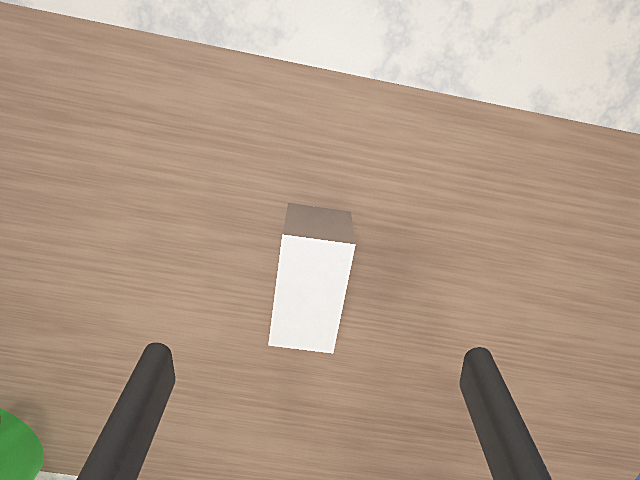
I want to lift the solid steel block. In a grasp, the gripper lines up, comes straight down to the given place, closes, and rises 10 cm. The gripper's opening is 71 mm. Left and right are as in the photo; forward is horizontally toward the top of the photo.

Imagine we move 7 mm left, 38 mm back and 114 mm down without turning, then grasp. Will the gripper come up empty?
No.

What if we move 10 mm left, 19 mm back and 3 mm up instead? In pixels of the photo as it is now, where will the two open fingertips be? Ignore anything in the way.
[143, 429] and [417, 433]

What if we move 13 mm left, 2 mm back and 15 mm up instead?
[98, 416] and [420, 421]

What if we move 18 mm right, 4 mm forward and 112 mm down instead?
[280, 190] and [436, 193]

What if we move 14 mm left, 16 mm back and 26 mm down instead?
[160, 349] and [388, 352]
